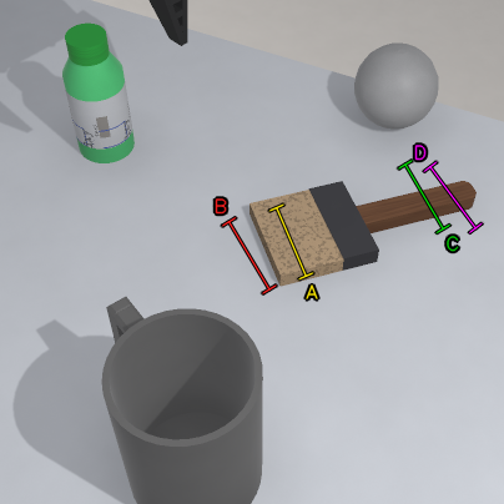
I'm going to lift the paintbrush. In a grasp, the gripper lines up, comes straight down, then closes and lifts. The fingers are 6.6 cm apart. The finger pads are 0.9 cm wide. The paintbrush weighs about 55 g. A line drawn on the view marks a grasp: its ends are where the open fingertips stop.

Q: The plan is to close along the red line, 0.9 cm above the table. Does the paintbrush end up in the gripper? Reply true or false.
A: false
